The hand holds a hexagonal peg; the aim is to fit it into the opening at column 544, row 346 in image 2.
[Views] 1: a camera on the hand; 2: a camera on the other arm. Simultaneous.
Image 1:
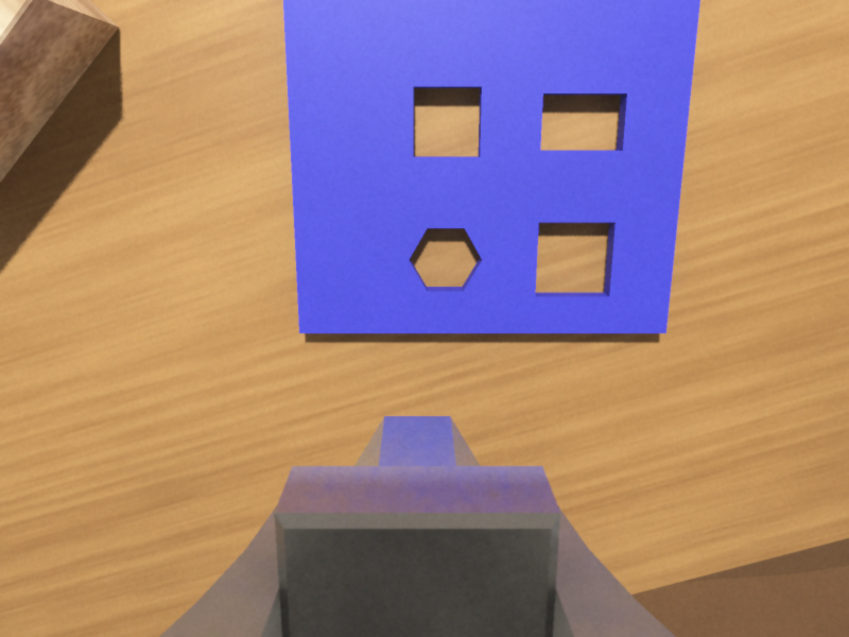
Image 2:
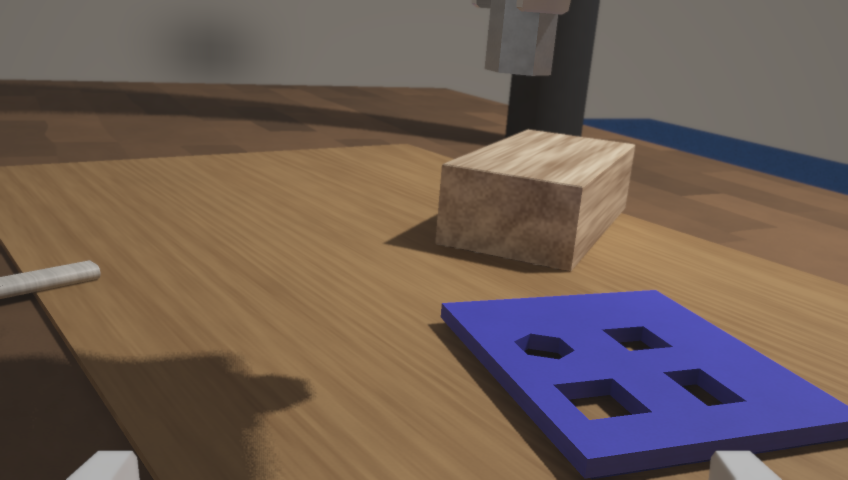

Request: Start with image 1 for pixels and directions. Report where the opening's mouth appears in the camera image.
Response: [445, 260]
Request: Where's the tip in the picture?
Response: [417, 468]
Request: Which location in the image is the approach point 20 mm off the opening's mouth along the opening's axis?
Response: [449, 275]
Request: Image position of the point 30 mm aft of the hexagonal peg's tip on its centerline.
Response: [417, 609]
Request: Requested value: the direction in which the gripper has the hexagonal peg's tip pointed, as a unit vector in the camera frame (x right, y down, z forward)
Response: [0.00, -0.26, 0.96]
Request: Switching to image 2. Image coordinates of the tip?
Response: [517, 72]
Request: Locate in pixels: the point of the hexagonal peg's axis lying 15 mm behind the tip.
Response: [523, 16]
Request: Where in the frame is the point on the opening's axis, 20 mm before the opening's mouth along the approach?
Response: [552, 285]
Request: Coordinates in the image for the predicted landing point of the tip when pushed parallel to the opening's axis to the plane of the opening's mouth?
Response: [488, 340]
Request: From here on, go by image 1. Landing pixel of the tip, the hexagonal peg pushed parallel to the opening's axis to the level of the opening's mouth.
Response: [417, 319]
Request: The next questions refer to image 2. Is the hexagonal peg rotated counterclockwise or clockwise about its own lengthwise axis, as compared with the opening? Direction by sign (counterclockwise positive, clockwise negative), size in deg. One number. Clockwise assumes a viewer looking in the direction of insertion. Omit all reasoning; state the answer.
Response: 0
